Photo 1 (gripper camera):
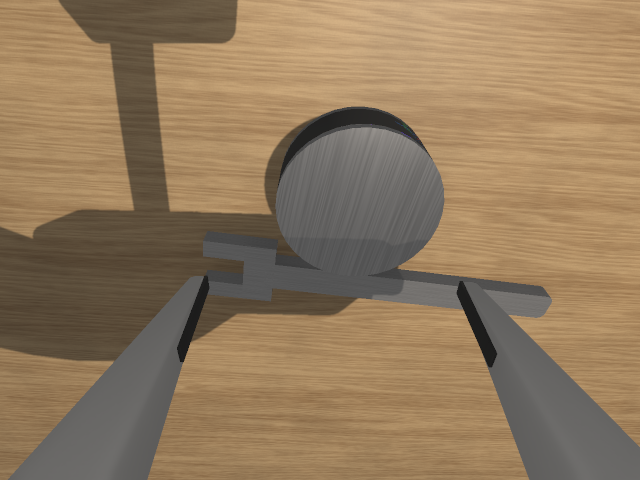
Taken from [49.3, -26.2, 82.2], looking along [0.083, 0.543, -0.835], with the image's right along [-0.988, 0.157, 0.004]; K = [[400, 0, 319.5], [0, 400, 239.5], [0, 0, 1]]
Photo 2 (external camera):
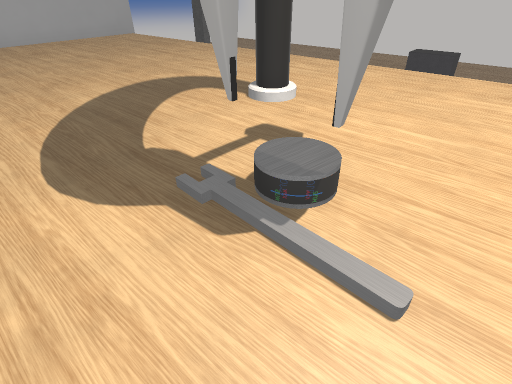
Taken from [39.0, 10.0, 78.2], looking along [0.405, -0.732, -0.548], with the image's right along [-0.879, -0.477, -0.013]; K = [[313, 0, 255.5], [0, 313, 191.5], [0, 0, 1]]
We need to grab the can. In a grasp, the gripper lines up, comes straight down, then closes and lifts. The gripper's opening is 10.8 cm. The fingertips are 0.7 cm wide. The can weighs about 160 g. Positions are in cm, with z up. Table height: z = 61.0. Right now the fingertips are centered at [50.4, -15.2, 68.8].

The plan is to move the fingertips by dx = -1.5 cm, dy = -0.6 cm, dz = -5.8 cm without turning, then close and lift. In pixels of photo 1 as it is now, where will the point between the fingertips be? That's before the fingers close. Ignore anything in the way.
[357, 203]

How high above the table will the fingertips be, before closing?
2.0 cm

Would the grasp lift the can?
Yes.
